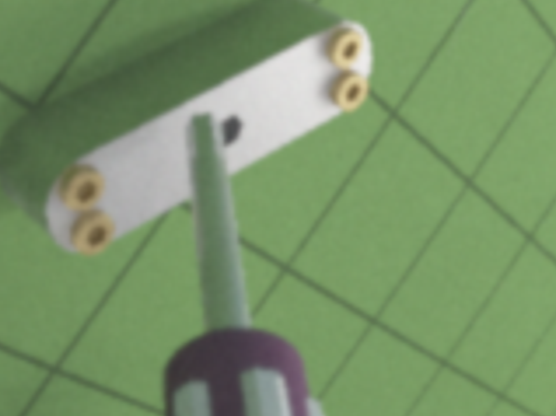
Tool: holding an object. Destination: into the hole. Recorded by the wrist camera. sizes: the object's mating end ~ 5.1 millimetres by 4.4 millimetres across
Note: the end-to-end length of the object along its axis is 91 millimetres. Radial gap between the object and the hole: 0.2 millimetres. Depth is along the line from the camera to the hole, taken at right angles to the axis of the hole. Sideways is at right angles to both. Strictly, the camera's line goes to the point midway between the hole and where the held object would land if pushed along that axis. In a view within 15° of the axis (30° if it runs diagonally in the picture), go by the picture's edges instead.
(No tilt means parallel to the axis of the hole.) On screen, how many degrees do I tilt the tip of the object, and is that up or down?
25°, down

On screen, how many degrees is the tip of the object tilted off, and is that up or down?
25°, up

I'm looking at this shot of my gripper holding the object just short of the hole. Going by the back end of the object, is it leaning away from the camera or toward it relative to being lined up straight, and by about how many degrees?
Toward the camera, 22°

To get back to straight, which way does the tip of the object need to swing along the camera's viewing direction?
Toward the camera

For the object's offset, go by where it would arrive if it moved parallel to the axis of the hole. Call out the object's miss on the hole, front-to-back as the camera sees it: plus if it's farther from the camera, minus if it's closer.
-9 mm

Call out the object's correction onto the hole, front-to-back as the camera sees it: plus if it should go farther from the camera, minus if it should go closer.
+9 mm

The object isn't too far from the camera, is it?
No, it isn't.
